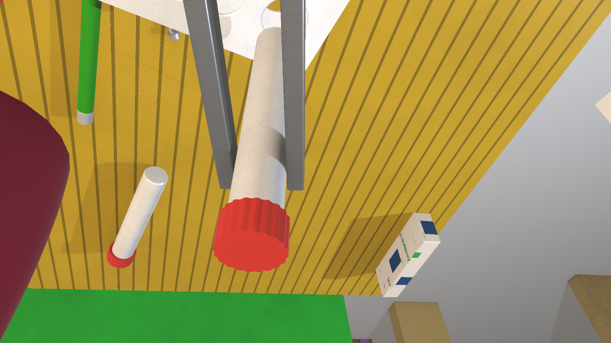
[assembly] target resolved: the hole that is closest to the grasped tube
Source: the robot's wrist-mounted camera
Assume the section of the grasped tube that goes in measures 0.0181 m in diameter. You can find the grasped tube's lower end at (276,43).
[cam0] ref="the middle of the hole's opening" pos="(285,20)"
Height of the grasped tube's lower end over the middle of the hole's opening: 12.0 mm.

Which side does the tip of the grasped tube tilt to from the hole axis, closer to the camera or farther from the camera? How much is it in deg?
farther, 1 deg
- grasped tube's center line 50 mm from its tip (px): (267,113)
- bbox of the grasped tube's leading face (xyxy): [258, 27, 293, 58]
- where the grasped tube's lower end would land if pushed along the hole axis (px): (274,29)
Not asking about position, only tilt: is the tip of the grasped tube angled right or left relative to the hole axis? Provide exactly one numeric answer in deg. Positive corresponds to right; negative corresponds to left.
+8
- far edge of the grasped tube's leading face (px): (278,58)
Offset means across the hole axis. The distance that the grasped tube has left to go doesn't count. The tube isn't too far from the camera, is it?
Yes, it is.
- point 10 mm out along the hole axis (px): (287,31)
